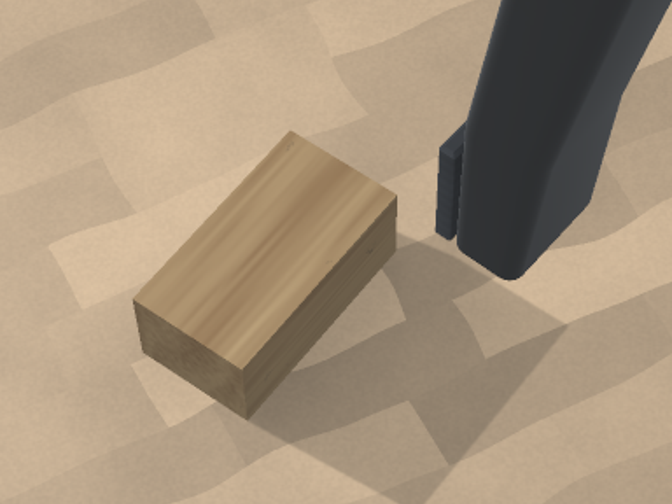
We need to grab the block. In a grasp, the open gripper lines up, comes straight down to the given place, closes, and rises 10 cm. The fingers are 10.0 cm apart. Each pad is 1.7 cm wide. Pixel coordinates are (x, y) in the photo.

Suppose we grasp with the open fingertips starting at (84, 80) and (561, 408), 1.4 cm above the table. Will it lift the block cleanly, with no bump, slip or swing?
Yes.
